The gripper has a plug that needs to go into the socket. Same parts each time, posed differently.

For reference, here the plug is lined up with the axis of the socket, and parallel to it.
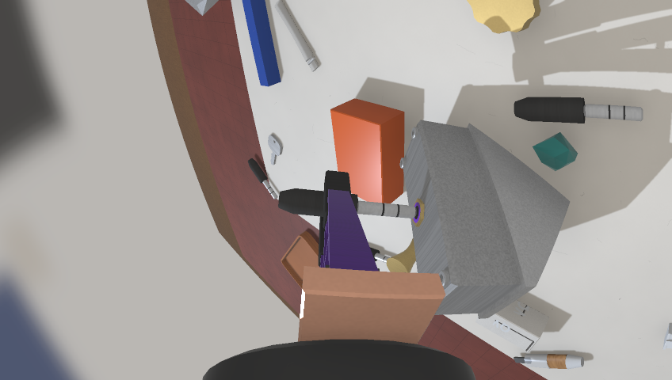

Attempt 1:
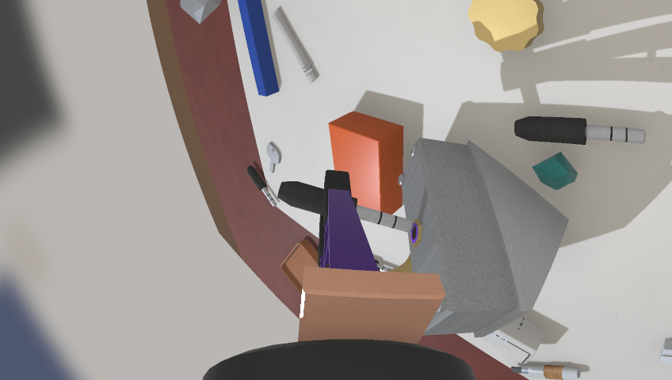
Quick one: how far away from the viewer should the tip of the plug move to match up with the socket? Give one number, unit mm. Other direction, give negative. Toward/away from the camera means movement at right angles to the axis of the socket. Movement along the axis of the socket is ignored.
0
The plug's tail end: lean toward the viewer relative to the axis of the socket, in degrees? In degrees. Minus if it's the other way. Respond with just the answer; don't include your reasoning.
0
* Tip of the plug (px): (411, 226)
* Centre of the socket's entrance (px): (414, 233)
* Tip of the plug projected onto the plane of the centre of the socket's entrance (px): (415, 227)
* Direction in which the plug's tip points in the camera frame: [0.96, 0.28, 0.06]

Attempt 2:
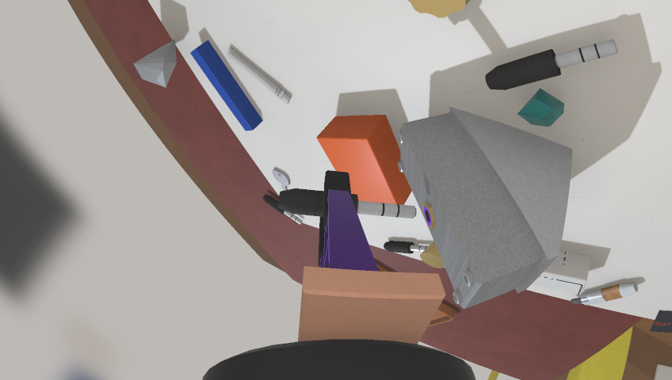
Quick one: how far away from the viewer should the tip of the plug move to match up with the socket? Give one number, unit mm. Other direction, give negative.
2
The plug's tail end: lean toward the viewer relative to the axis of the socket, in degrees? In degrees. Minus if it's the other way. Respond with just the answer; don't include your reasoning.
8
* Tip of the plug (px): (415, 212)
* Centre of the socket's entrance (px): (427, 216)
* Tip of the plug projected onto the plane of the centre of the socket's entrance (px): (426, 208)
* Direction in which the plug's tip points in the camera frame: [0.99, 0.10, 0.08]

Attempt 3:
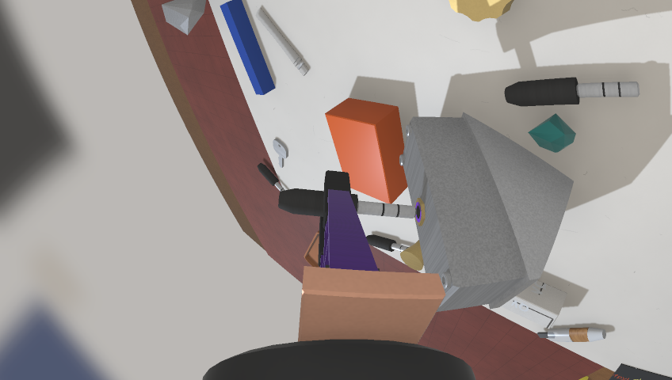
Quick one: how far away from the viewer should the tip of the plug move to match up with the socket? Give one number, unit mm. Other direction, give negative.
1
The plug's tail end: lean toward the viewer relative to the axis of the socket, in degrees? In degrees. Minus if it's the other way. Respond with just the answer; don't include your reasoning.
4
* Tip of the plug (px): (415, 212)
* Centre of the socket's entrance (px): (418, 212)
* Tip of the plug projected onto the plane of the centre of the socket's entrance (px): (419, 212)
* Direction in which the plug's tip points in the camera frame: [0.99, 0.10, 0.08]

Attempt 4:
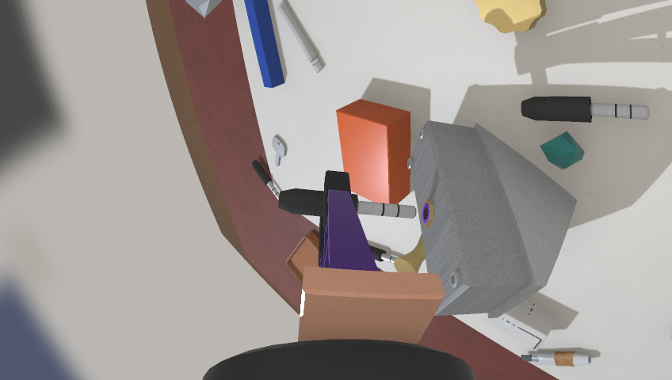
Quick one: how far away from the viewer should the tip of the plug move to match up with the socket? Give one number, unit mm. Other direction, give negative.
-1
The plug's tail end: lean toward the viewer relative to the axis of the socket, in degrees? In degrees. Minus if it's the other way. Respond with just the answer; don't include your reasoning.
0
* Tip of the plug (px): (415, 212)
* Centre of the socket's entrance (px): (425, 213)
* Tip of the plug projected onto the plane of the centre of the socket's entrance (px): (424, 213)
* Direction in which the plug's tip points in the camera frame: [0.99, 0.10, 0.08]

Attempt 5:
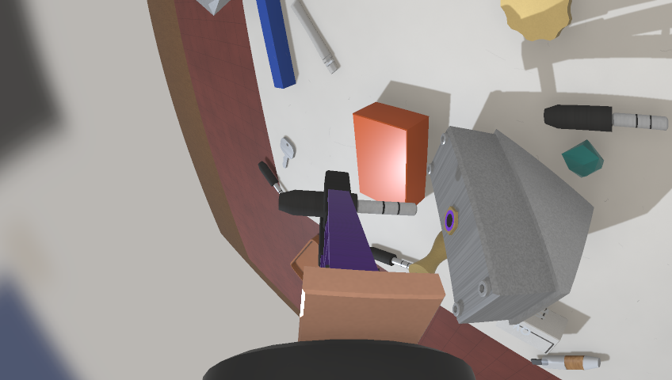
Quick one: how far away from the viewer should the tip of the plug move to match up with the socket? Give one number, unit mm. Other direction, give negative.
-6
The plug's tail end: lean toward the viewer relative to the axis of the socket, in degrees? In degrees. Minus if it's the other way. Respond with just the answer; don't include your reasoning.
-1
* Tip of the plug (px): (415, 209)
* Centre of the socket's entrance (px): (449, 220)
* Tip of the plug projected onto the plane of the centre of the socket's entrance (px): (445, 211)
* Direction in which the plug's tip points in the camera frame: [1.00, 0.06, 0.07]
